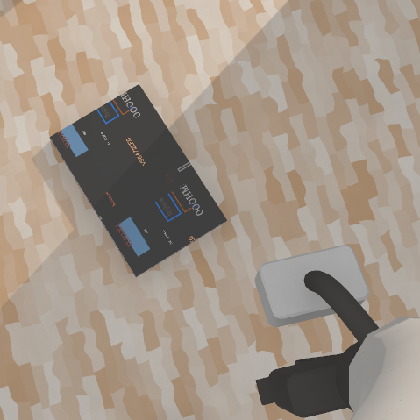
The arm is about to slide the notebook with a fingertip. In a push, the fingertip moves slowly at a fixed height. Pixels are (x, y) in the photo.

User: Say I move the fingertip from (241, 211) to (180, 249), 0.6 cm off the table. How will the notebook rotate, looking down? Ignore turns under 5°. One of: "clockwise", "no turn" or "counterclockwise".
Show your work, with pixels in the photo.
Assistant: In the photo, it goes mostly left.
The center of mass is at (137, 179).
The push's line passes below the center of mass.
Pushing left, below the center of mass, turns it clockwise.
Answer: clockwise
